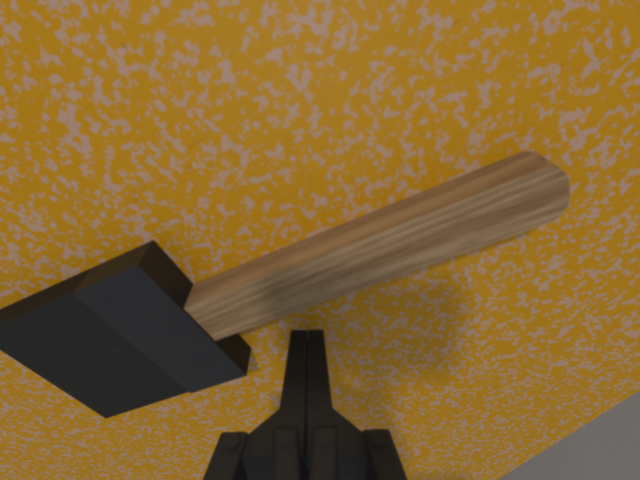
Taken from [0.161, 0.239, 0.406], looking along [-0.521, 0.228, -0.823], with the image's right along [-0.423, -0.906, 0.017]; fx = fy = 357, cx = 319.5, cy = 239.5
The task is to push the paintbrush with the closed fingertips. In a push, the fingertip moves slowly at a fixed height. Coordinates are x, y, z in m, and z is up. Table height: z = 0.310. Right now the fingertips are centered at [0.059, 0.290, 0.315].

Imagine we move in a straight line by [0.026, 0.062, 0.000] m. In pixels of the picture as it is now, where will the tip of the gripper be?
[136, 355]

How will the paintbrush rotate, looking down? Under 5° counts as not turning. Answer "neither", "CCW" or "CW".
CW

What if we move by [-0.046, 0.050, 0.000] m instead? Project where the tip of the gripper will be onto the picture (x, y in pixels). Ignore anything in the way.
[257, 432]

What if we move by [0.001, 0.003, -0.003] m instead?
[300, 344]
